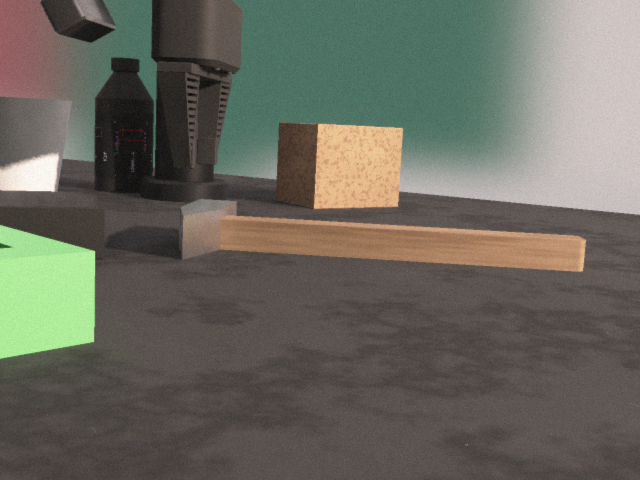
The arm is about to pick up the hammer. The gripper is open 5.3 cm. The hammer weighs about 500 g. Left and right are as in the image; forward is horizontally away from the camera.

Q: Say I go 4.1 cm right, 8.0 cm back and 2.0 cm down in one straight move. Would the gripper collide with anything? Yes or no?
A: No
